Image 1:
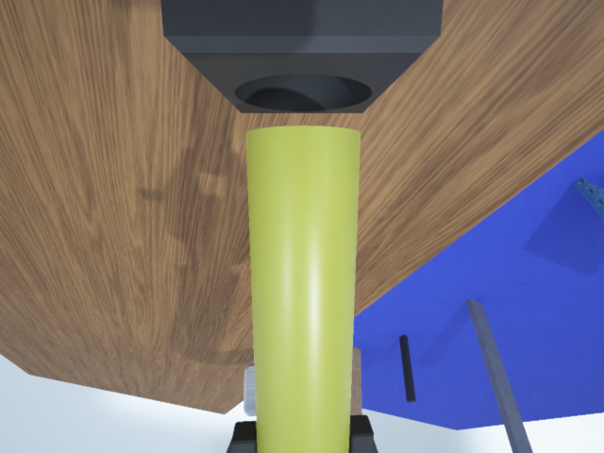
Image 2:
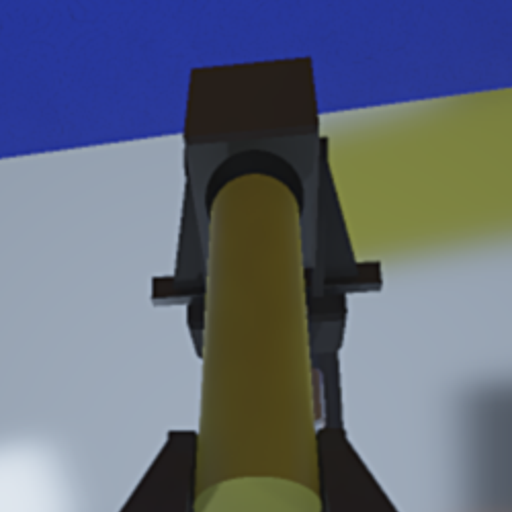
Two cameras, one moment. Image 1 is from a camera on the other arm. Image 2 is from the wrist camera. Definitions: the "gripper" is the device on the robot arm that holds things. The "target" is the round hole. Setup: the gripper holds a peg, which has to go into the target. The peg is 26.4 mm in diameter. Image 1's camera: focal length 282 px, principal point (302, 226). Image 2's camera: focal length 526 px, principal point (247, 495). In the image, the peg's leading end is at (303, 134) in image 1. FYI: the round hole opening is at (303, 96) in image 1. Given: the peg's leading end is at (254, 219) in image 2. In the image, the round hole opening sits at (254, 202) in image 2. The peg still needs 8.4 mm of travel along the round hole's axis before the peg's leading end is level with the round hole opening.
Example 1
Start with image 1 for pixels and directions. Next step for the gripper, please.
It's lined up and straight, so guide it straight in.

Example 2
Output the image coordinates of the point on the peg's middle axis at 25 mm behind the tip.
(303, 238)

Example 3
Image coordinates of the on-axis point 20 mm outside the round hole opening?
(303, 184)

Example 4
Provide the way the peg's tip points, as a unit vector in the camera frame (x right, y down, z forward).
[0.00, -0.98, -0.19]

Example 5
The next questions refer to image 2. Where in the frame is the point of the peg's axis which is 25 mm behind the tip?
(255, 274)

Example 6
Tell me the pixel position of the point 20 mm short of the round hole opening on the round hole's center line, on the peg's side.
(255, 243)

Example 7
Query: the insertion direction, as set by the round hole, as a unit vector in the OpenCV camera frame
[0.00, -0.87, 0.49]

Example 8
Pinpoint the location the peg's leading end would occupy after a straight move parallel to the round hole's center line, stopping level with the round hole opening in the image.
(254, 202)

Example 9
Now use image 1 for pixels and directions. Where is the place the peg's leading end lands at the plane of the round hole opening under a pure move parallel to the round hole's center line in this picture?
(303, 96)
